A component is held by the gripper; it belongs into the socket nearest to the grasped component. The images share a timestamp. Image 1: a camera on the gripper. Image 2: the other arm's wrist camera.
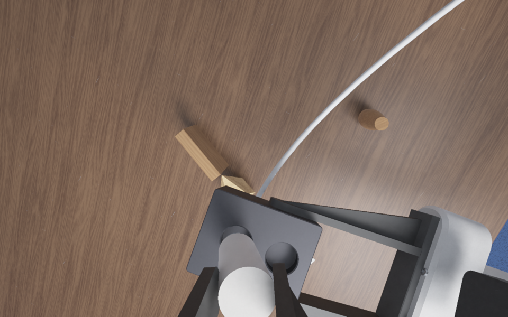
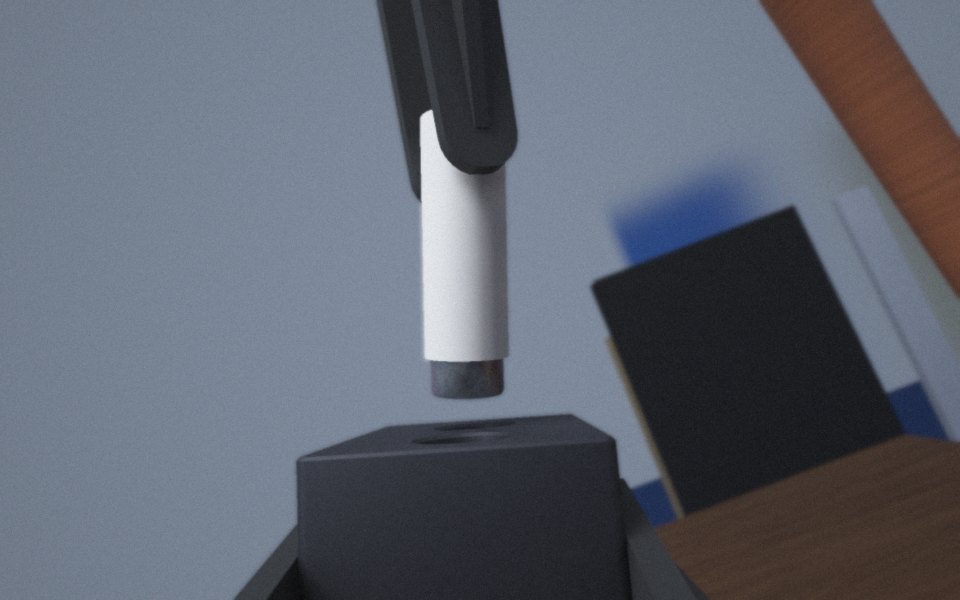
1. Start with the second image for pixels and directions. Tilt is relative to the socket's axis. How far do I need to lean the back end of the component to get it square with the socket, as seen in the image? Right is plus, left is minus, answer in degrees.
-3°
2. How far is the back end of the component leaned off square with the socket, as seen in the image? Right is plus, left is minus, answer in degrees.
3°
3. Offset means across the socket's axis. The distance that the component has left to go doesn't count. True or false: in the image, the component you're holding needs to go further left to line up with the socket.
False
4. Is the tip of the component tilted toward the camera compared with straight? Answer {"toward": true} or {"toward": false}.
{"toward": false}
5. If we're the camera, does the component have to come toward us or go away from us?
away from us
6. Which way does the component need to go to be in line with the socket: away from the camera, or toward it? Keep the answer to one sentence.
It needs to go away from the camera.
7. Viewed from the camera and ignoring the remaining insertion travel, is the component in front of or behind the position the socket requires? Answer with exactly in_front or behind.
in_front
